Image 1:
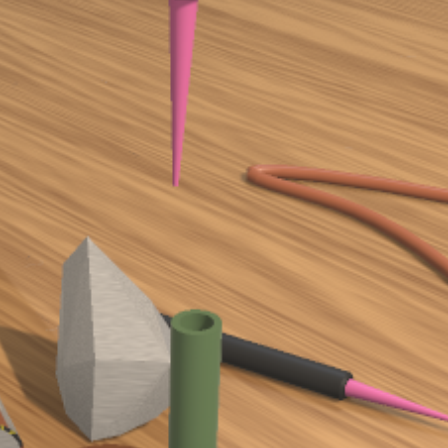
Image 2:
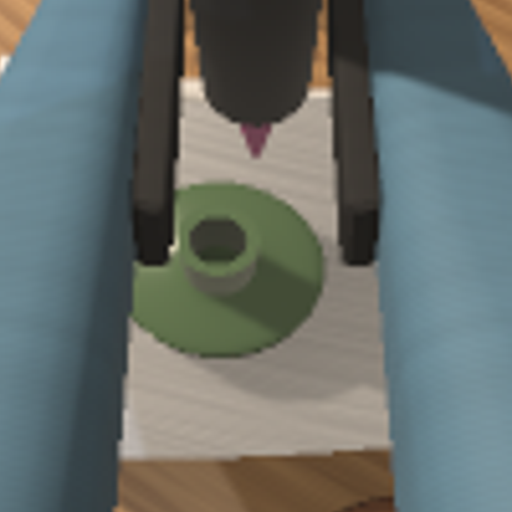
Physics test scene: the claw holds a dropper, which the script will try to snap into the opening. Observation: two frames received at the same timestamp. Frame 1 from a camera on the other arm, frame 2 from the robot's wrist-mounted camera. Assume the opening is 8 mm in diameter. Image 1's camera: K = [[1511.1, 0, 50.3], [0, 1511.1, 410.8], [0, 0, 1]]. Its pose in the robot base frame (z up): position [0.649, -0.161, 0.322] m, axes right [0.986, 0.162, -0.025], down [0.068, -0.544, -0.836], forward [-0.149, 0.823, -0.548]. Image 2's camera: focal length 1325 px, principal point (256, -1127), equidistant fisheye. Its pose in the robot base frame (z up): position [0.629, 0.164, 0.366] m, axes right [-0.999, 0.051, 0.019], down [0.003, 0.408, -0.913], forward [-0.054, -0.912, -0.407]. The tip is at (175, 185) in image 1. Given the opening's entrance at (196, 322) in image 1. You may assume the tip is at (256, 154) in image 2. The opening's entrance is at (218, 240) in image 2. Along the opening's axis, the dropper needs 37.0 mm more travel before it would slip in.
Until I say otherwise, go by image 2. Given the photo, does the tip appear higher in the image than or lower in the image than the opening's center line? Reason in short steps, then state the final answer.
Tip at (256, 154), opening at (218, 240)
Gap along the axis ≈ 37.0 mm
Pushed straight in, it lands at (250, 195)
Its miss has a component of 45.4 px up in the image
Scale that way ≈ 6.02 px/mm
Offset = 45.4 / 6.02 = 7.5 mm
So: higher
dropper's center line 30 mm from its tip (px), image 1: (181, 47)
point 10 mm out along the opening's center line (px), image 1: (197, 283)
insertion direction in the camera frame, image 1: [0.02, 0.84, 0.55]
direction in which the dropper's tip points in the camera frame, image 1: [0.01, 0.83, 0.55]
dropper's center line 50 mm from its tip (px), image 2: (256, 61)
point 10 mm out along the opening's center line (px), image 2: (217, 232)
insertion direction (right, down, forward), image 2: [-0.02, 0.91, 0.41]
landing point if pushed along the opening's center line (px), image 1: (172, 336)
